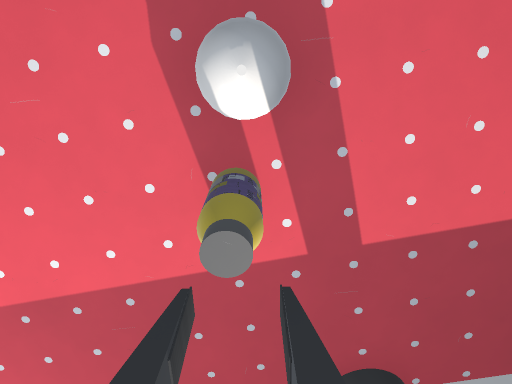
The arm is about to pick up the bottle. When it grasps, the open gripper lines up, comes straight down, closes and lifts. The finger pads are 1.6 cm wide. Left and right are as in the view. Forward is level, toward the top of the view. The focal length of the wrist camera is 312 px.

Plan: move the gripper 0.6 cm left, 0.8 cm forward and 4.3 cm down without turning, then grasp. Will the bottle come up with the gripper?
Yes.

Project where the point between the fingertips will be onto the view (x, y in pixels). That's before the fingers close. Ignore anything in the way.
[229, 238]

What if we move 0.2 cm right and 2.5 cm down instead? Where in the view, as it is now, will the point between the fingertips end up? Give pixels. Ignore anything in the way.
[243, 268]

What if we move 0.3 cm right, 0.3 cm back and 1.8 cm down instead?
[245, 282]

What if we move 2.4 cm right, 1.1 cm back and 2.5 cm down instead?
[283, 286]

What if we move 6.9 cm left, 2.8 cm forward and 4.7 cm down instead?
[116, 203]

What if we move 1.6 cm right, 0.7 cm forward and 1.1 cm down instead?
[270, 272]

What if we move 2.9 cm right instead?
[301, 299]

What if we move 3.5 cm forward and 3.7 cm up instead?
[227, 287]
